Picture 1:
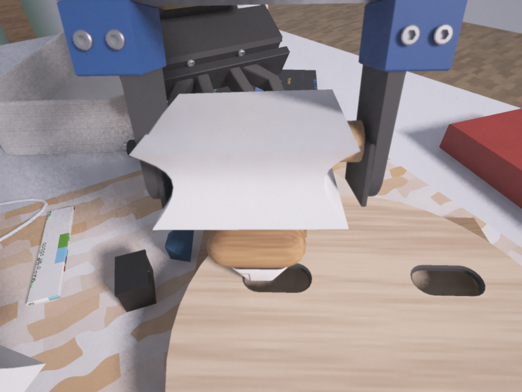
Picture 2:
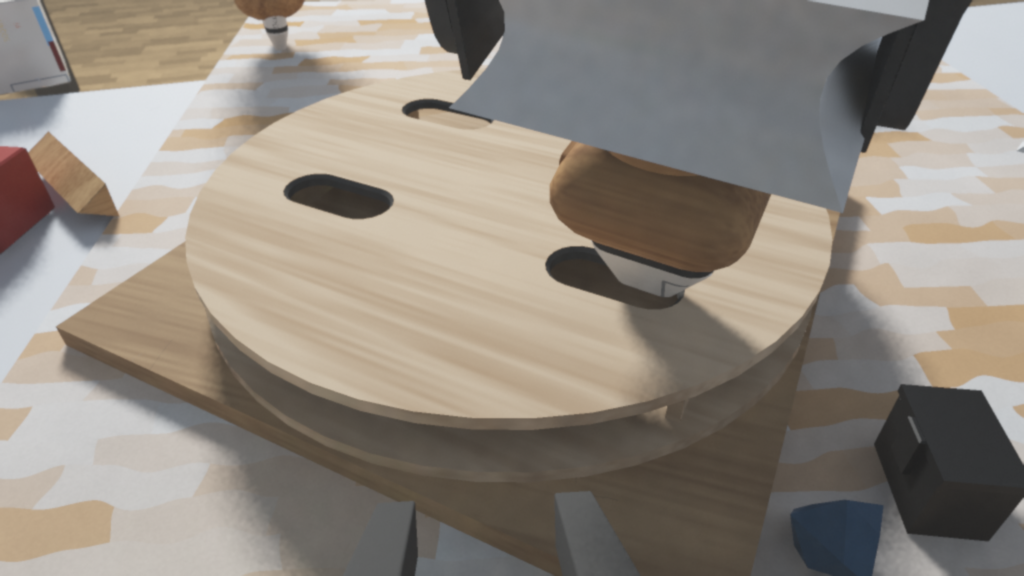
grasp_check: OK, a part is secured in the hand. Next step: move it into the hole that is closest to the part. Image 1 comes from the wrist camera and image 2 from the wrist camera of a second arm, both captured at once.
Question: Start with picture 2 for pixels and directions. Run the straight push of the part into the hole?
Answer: Not yet. Tilt the part's top 8° away from the camera, pivoting on its tip. Move the part 7.2 mm left and 1.7 mm away from the camera. Then slide it straight in.

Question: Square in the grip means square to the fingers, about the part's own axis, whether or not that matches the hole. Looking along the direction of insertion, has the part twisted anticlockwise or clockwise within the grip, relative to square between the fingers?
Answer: clockwise

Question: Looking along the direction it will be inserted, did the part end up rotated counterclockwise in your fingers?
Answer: No

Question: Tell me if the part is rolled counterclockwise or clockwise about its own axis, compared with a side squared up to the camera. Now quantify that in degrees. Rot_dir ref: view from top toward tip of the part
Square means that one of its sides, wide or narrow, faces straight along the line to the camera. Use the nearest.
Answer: clockwise, 13°

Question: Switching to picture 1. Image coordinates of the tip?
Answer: (260, 276)

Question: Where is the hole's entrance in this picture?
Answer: (277, 276)

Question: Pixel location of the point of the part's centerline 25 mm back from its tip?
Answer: (257, 234)

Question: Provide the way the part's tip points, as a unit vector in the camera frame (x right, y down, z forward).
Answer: [0.05, 0.82, 0.57]

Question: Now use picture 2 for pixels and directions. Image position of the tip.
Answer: (646, 282)

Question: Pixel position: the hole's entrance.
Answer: (613, 275)

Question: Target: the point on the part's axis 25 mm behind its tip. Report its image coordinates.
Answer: (661, 190)

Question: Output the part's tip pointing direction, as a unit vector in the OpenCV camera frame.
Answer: [0.03, 0.69, 0.73]

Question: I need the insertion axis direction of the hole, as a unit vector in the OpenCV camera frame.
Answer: [0.00, 0.78, 0.63]

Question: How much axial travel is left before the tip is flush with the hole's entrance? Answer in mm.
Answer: 0.7 mm

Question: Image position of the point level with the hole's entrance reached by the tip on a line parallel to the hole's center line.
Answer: (646, 284)

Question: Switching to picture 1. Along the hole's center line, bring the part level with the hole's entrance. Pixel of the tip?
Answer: (260, 276)
